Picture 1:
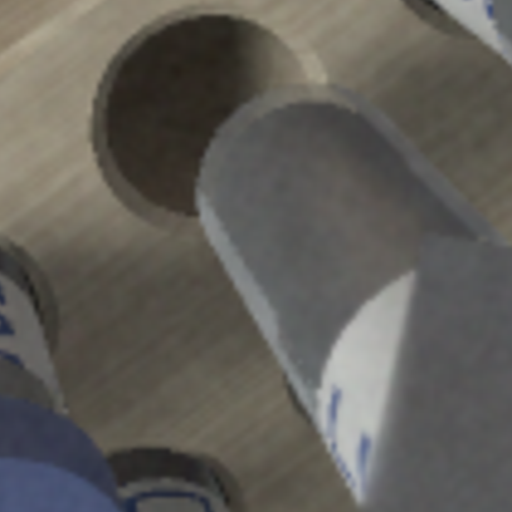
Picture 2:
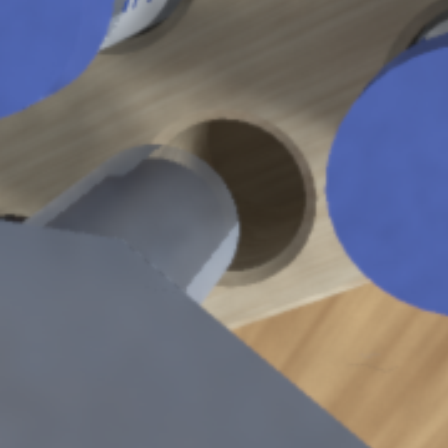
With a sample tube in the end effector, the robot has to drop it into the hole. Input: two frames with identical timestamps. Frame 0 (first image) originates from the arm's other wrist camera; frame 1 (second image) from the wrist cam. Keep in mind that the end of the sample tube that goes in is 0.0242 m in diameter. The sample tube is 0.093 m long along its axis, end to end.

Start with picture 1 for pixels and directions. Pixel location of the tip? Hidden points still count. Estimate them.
(301, 183)

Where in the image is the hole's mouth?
(215, 124)

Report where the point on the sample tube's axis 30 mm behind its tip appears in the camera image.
(390, 302)

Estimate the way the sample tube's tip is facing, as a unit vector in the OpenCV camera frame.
[-0.39, -0.47, 0.79]

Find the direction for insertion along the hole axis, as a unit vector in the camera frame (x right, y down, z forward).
[-0.39, -0.47, 0.79]

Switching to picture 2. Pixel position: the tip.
(159, 222)

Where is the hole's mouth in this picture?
(222, 200)

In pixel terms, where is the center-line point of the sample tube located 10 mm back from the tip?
(139, 242)

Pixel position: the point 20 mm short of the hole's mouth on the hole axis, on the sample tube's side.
(190, 237)

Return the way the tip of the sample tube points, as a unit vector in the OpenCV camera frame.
[0.40, -0.35, 0.85]

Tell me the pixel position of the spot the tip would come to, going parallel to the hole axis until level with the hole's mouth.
(191, 190)

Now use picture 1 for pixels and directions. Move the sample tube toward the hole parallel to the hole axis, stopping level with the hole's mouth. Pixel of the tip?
(258, 126)

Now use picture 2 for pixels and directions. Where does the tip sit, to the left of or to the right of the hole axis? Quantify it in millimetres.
left, 5.3 mm

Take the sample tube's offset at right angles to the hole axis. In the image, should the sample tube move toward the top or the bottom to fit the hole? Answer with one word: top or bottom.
bottom

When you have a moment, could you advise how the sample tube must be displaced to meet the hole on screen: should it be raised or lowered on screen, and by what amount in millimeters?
Lowered, 1.1 mm

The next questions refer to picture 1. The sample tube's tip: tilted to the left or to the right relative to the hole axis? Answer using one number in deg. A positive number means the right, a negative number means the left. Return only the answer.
0.0

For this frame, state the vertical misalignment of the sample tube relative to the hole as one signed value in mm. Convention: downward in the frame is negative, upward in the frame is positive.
-1.1 mm
